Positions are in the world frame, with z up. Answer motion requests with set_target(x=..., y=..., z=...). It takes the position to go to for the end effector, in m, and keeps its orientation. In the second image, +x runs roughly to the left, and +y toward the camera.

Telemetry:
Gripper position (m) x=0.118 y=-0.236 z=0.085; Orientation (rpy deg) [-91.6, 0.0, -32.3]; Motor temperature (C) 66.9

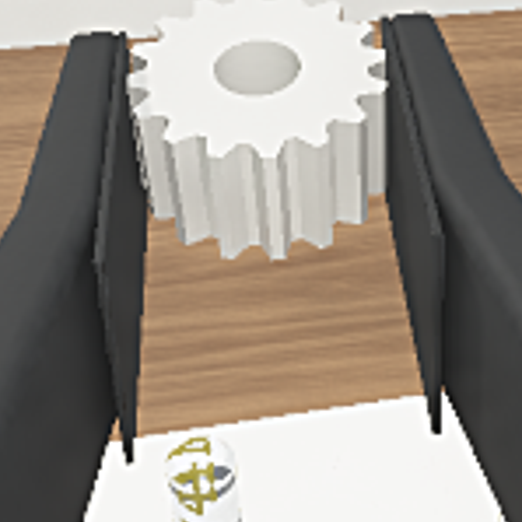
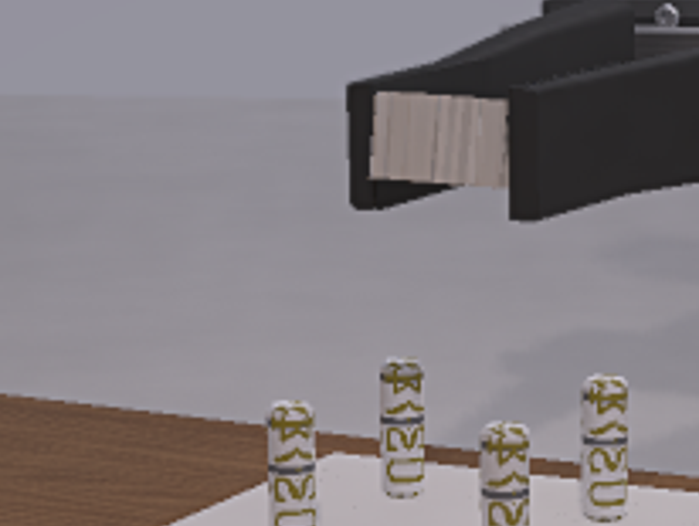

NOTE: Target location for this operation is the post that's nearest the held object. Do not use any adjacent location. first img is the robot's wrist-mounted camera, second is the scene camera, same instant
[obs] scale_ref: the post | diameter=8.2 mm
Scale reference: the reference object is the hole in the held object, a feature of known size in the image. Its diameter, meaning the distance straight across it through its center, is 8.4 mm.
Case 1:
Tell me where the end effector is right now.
x=0.118 y=-0.236 z=0.085
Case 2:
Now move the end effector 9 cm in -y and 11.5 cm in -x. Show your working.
Now at x=0.118 y=-0.236 z=0.085
Move by x=-0.115 y=-0.090 z=0.000
x: 0.118 - 0.115 = 0.003
y: -0.236 - 0.090 = -0.326
z: 0.085 + 0.000 = 0.085
=> set_target(x=0.003, y=-0.326, z=0.085)
